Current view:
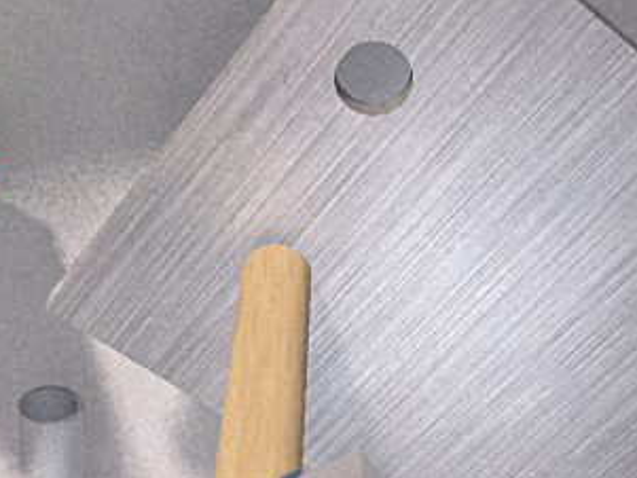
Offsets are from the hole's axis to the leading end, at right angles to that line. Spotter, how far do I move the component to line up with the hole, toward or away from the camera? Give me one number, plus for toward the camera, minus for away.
+24 mm
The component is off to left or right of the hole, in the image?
Left
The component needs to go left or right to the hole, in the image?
Right
